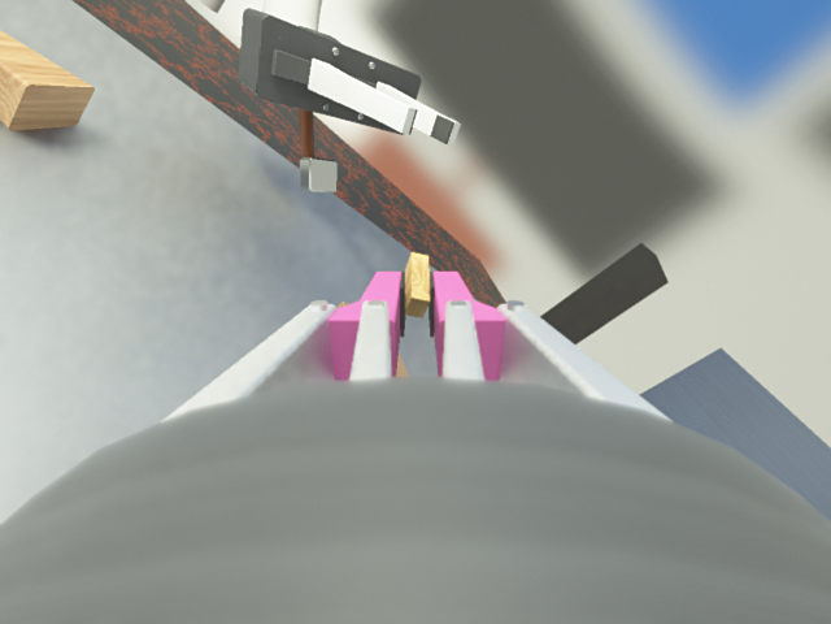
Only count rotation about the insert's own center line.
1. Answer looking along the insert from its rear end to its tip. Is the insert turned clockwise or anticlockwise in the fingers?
clockwise
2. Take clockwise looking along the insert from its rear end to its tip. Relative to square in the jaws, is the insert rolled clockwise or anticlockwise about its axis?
clockwise
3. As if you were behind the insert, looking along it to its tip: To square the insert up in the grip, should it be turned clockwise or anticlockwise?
anticlockwise
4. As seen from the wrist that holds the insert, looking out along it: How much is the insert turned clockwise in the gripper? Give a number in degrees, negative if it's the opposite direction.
16.2
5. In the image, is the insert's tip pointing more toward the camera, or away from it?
away
